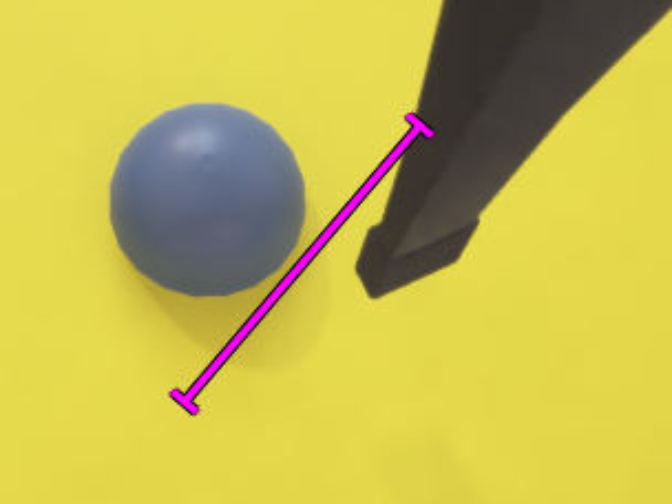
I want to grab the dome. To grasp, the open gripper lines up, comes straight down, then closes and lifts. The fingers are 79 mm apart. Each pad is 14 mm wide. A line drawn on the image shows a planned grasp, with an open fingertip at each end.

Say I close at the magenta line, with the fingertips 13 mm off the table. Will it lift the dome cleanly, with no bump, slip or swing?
No
